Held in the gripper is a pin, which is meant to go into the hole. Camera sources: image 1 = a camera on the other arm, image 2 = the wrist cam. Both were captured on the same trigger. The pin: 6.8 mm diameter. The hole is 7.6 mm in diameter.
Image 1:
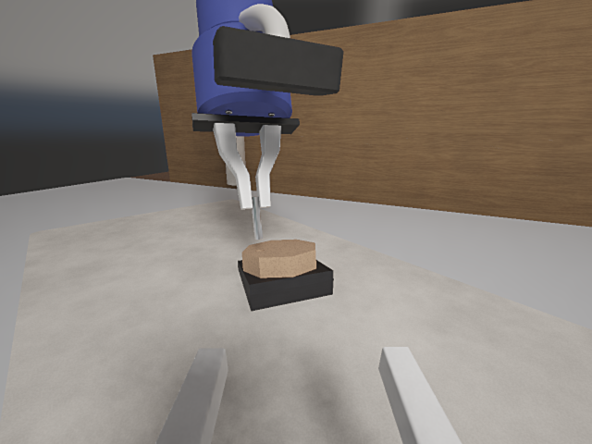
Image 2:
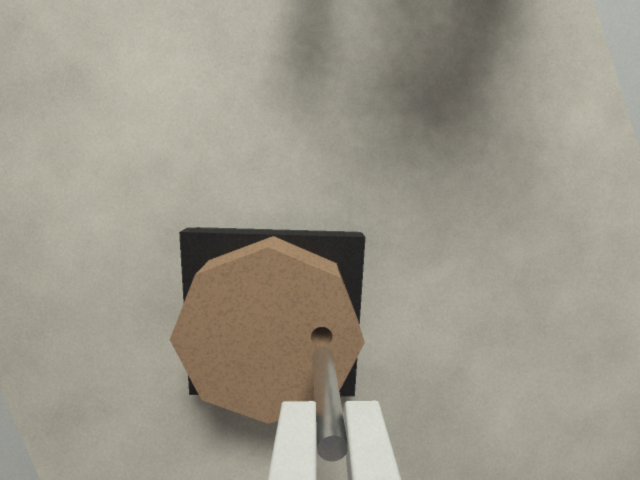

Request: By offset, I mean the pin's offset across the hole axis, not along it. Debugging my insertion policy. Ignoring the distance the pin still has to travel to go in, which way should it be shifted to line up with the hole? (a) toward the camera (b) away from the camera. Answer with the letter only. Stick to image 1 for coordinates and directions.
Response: a

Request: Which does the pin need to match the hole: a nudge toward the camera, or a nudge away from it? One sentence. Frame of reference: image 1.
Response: It needs a nudge toward the camera.

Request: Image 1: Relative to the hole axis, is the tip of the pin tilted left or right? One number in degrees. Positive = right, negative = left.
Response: 1

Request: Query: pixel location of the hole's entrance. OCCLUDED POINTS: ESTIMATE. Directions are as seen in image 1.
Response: x=259, y=250

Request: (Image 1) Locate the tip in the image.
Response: x=258, y=238

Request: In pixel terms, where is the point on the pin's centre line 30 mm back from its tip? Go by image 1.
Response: x=255, y=203

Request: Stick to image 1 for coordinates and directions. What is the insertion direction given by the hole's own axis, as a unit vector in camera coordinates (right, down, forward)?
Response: [0.05, 0.99, 0.15]

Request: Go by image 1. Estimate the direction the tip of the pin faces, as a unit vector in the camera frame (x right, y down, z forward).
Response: [0.07, 0.99, 0.16]

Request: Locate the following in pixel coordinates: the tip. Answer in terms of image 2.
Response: x=322, y=356

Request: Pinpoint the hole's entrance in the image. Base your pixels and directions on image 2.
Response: x=321, y=336

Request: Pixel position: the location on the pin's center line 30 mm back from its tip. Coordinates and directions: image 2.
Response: x=330, y=428

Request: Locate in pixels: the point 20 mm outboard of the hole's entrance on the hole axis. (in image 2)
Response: x=324, y=371

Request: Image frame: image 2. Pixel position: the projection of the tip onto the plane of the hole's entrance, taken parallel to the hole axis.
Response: x=321, y=340

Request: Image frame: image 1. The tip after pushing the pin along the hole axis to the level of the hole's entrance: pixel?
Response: x=259, y=250
